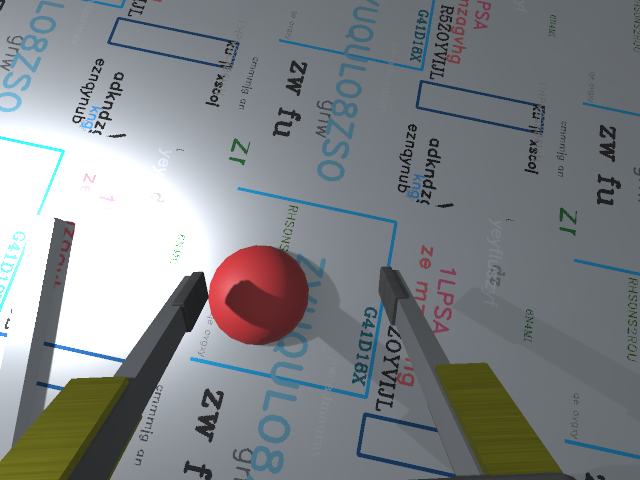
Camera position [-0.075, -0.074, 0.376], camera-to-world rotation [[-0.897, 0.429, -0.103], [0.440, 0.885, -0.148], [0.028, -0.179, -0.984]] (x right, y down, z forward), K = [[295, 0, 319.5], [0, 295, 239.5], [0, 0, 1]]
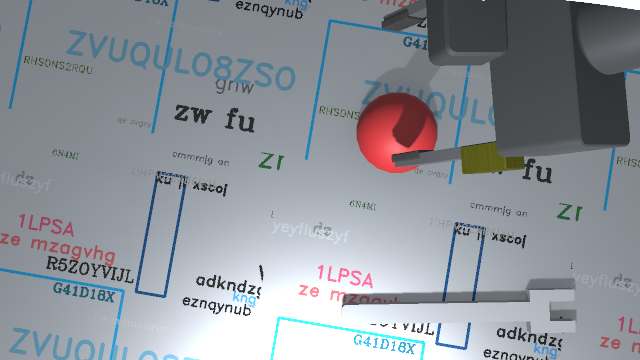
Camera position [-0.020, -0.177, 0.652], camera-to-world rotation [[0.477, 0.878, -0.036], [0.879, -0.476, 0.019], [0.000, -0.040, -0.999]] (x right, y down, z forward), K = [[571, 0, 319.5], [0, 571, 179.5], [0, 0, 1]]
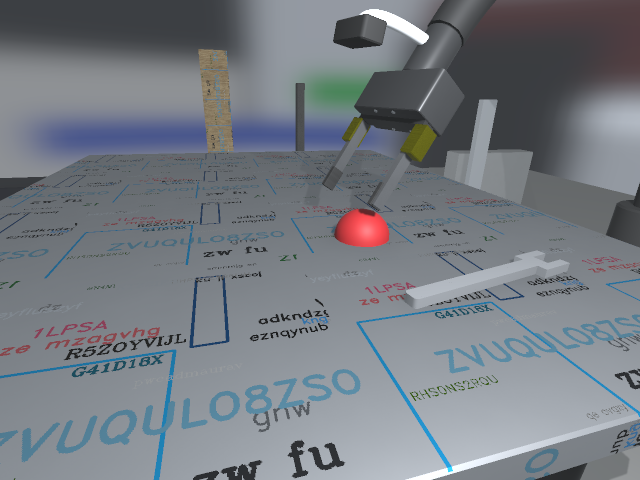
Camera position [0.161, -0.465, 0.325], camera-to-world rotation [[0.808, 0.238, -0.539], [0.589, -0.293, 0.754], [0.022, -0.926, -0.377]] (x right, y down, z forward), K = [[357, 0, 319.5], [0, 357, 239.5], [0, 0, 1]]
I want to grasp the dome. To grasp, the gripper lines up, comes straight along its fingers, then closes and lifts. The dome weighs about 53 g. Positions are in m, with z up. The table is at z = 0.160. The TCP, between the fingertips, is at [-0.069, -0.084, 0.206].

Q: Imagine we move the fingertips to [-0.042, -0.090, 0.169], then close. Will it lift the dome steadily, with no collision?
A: Yes
